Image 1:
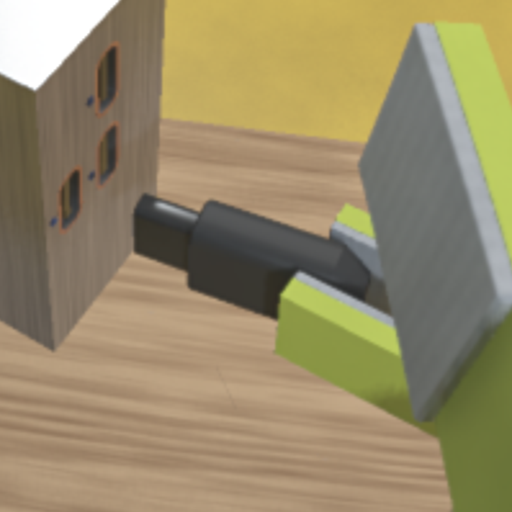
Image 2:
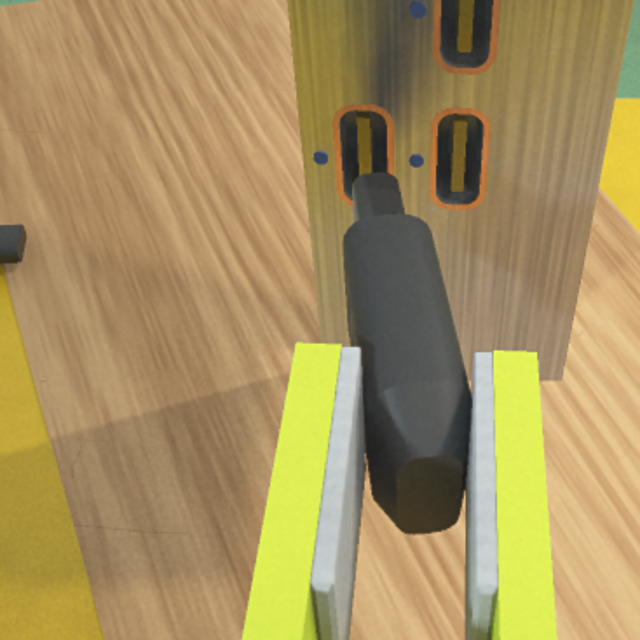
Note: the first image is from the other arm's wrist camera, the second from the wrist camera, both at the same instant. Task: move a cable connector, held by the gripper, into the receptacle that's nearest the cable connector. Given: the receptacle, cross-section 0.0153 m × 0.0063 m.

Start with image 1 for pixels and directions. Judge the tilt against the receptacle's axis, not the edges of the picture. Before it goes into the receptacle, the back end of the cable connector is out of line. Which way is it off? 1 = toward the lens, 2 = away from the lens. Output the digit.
2
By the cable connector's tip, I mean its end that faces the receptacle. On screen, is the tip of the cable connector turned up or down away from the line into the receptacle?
down
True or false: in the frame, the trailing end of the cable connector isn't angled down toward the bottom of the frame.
True
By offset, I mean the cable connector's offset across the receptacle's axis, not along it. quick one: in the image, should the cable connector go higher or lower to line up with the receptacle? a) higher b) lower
b
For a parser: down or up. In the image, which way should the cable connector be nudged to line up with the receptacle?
down
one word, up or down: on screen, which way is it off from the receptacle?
up
